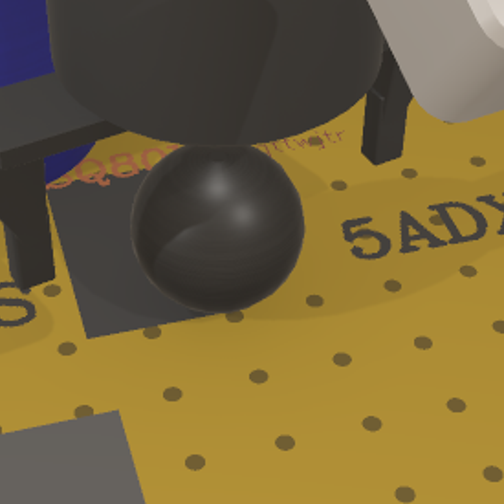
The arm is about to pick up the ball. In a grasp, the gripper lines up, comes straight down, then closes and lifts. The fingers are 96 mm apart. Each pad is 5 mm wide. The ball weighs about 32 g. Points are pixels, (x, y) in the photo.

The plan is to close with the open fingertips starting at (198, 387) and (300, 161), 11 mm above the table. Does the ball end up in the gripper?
Yes.
